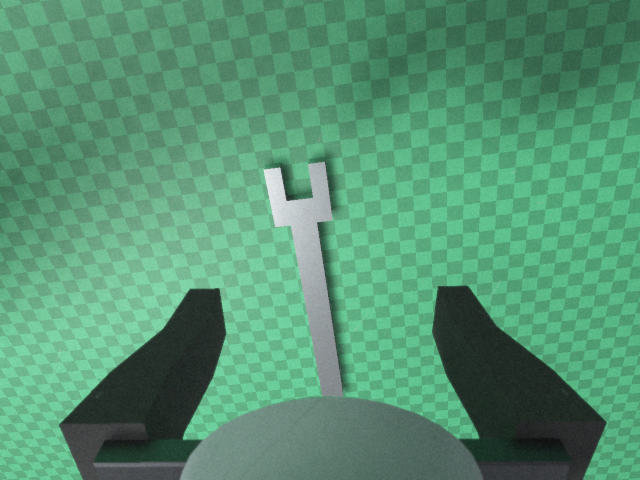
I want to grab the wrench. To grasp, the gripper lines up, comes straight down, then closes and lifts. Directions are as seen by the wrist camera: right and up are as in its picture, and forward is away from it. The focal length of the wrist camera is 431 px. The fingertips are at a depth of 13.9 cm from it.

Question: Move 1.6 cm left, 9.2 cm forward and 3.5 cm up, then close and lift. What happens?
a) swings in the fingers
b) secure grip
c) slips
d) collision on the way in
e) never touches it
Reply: e
